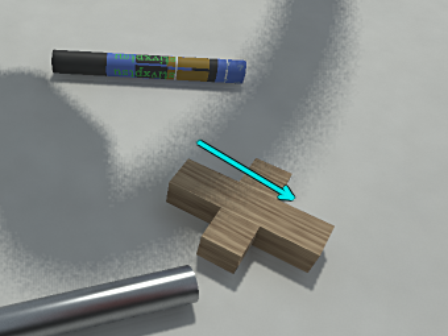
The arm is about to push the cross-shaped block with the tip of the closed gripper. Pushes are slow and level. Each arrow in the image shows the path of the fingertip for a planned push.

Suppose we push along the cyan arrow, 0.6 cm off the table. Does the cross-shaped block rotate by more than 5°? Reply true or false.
true

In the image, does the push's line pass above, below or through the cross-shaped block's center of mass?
Above it

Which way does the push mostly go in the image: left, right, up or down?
right
